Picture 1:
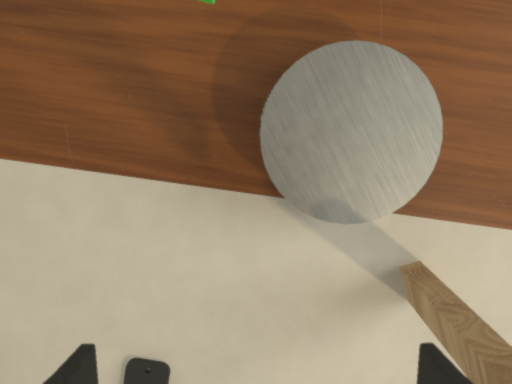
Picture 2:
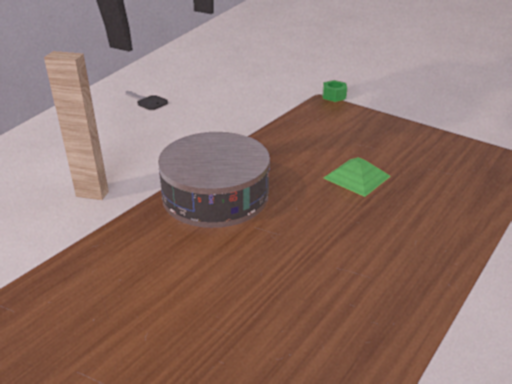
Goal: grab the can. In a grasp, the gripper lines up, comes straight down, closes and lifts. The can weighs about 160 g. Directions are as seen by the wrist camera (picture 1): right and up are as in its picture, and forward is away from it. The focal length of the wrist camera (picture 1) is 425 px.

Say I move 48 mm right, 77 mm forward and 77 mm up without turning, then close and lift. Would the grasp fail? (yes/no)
no

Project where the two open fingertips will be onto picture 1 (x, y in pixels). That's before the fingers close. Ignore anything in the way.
(250, 153) and (455, 153)

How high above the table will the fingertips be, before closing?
21 mm
